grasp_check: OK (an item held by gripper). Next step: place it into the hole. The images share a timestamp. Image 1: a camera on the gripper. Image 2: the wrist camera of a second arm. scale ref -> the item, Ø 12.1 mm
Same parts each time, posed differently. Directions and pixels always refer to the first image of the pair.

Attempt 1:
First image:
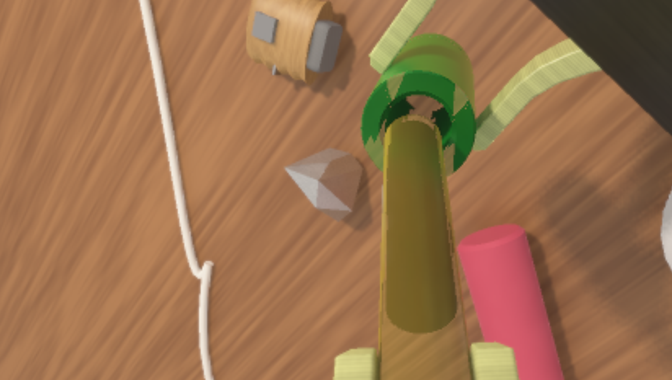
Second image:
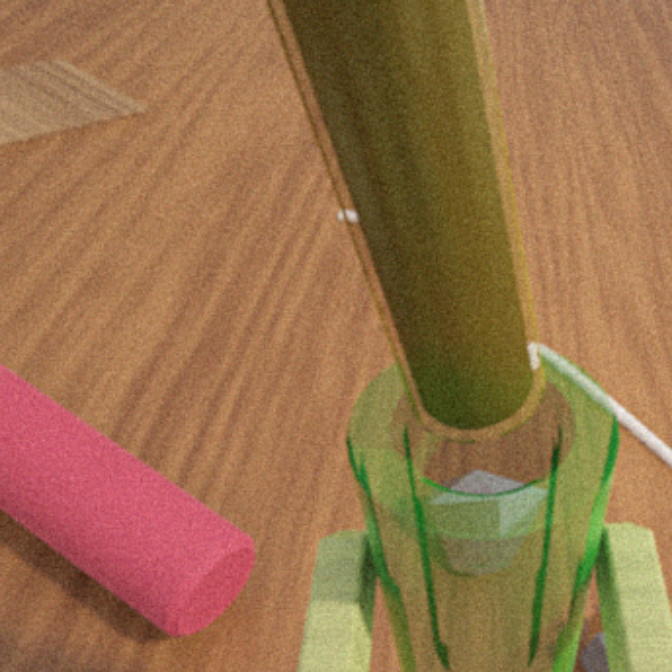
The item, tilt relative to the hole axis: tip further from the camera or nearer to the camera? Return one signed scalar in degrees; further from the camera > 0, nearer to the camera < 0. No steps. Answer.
-7

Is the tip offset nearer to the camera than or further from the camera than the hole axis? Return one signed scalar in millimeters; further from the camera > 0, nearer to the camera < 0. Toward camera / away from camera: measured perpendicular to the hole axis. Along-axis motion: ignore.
1.7

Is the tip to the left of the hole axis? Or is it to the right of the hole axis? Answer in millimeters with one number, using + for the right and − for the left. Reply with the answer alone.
-0.6
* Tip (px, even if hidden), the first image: (412, 139)
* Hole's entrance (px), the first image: (417, 131)

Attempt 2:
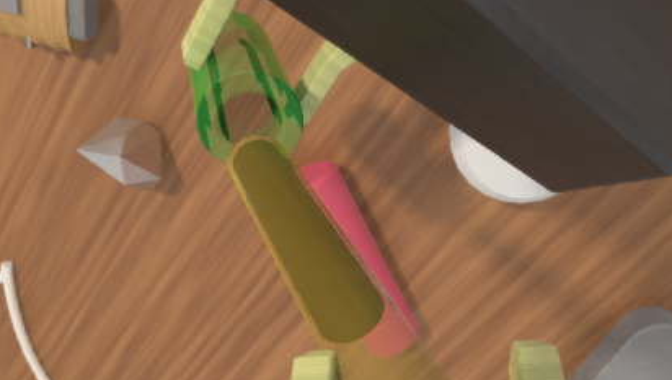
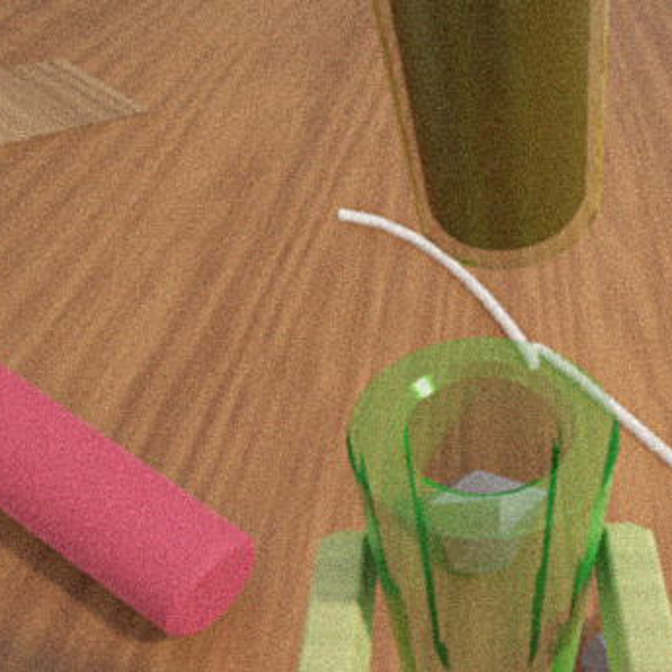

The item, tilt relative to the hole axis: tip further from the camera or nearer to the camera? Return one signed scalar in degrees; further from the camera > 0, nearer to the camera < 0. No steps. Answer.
0

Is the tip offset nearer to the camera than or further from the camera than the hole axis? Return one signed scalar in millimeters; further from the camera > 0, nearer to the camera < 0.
-1.5

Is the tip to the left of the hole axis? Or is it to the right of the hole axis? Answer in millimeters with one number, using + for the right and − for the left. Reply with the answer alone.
-1.3
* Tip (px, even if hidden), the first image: (256, 159)
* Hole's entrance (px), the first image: (251, 124)

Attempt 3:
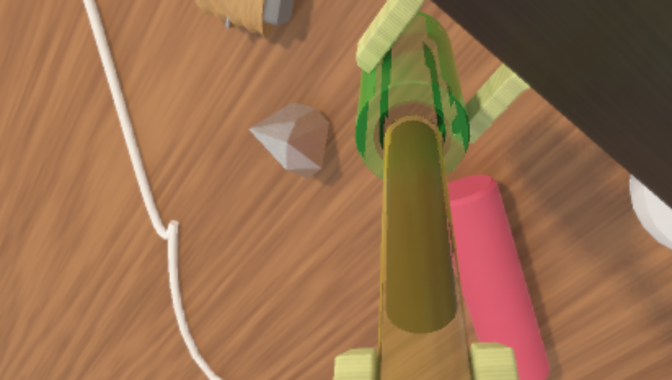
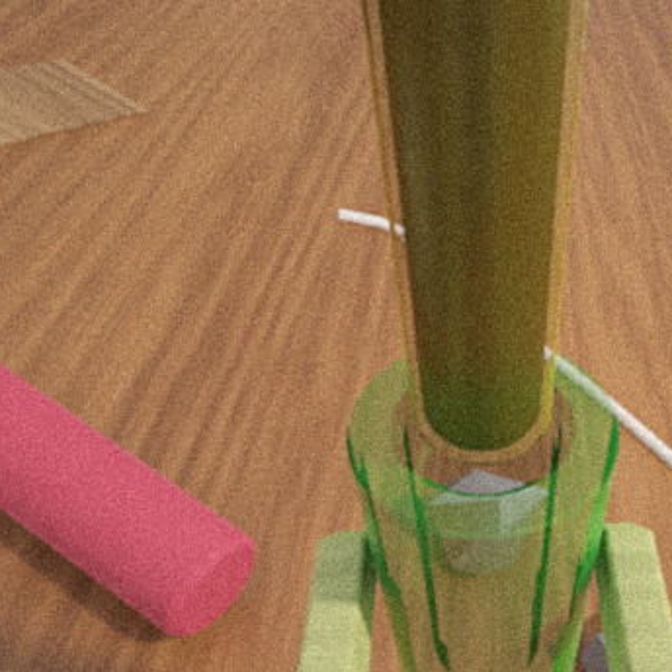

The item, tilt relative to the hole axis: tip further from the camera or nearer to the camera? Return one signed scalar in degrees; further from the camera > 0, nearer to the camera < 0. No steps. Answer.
0

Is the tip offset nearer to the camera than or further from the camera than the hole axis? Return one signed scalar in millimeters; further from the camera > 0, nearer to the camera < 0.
0.0

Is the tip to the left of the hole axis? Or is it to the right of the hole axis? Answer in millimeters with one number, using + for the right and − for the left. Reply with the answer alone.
0.0
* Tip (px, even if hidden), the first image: (412, 139)
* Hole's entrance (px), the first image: (412, 138)

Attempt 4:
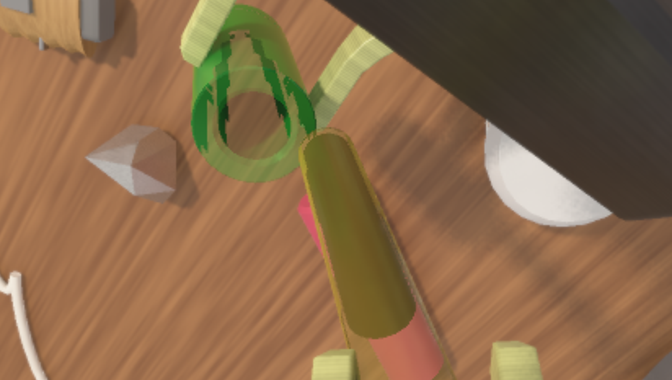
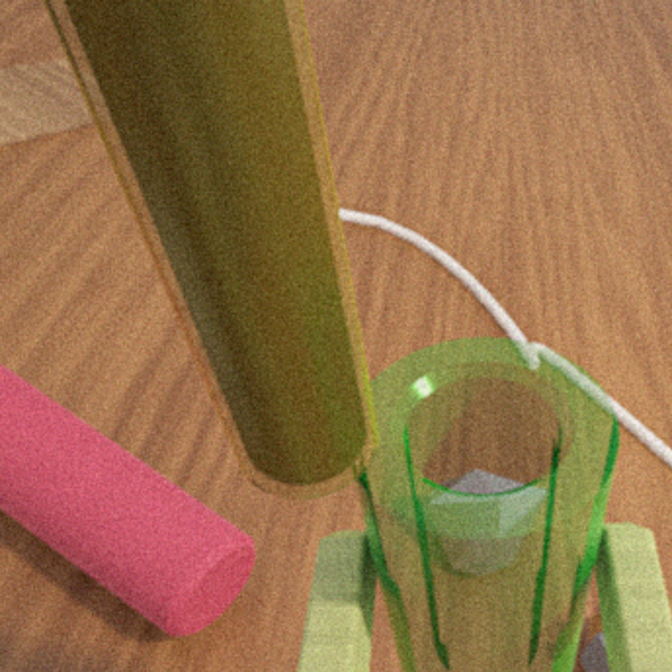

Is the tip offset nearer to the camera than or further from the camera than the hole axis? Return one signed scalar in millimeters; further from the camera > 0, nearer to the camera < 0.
8.6

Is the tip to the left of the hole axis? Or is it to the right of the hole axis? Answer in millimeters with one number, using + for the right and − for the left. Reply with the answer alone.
12.7
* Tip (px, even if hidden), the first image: (326, 152)
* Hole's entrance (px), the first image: (255, 129)

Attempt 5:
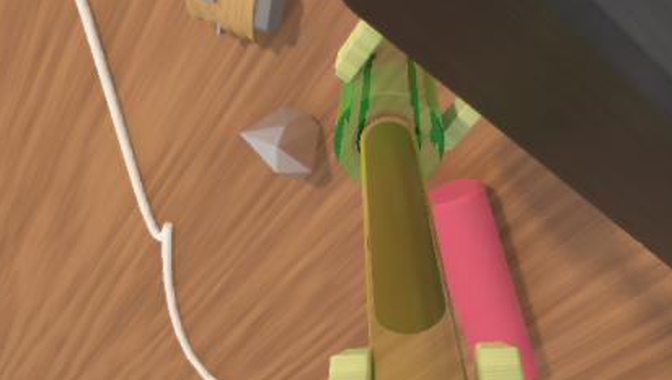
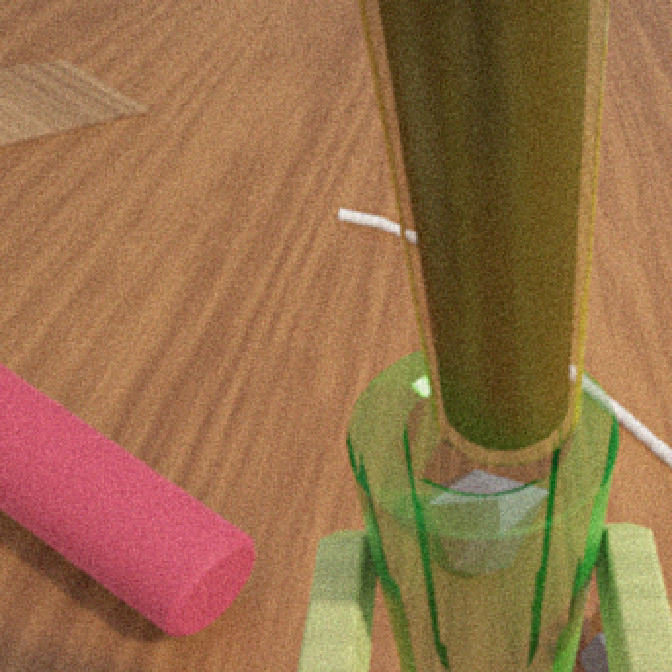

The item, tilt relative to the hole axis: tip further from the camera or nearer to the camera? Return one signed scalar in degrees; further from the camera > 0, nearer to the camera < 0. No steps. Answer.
0

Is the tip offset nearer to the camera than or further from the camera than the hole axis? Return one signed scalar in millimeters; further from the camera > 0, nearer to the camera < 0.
-3.2

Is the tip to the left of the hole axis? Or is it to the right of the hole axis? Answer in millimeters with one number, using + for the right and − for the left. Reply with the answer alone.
-0.2
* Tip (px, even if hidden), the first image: (388, 140)
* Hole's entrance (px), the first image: (389, 146)
